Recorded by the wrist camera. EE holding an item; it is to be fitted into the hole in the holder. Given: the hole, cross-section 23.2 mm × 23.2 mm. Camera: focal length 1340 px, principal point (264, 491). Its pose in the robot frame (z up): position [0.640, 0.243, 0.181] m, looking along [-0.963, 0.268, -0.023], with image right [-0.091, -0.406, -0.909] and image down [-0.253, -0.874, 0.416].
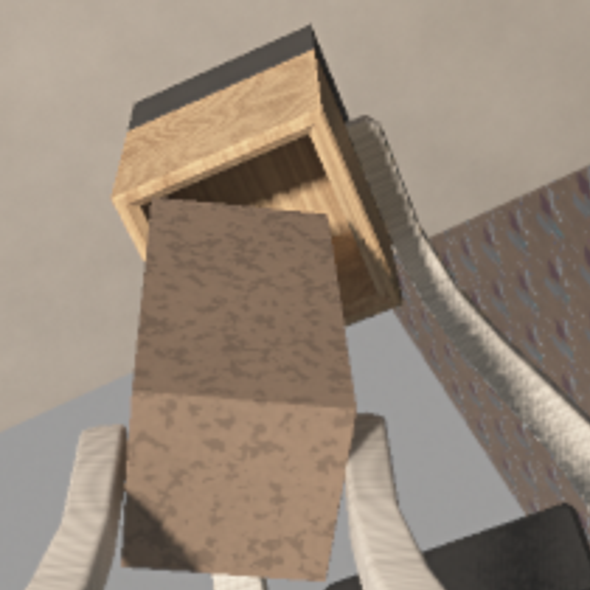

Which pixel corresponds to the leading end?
(231, 284)
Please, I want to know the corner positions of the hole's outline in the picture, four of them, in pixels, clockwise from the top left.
(138, 209), (309, 136), (378, 296), (216, 360)
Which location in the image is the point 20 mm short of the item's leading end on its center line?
(232, 366)
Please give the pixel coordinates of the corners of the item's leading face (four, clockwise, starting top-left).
(151, 196), (327, 213), (304, 364), (141, 350)
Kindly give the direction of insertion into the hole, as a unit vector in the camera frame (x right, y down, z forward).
[0.00, -0.55, 0.83]
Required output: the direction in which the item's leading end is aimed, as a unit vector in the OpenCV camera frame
[-0.03, -0.59, 0.81]
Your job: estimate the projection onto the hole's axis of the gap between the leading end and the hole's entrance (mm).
5.4
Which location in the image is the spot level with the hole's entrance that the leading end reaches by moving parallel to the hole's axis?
(232, 266)
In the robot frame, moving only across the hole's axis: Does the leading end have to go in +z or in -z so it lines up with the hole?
-z
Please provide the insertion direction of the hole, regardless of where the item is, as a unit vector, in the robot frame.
[-0.66, 0.71, -0.25]
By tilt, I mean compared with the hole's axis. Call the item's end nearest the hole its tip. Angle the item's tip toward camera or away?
away
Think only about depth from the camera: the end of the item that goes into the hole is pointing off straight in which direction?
Toward the camera
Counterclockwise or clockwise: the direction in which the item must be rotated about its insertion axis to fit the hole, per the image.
counterclockwise
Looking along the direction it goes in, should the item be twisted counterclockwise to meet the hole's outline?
Yes.
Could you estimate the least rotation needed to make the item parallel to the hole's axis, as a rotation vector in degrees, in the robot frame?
[-1, 0, 3]
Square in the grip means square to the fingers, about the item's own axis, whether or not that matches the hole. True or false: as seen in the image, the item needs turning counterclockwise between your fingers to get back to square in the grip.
True
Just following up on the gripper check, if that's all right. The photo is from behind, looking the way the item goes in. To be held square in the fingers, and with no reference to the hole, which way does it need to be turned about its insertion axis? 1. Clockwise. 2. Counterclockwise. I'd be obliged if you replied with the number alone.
2
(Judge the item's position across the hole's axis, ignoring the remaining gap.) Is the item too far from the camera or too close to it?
Too far from the camera, by 1.8 mm.
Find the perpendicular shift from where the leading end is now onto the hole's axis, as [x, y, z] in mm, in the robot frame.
[0.9, -0.5, -3.9]
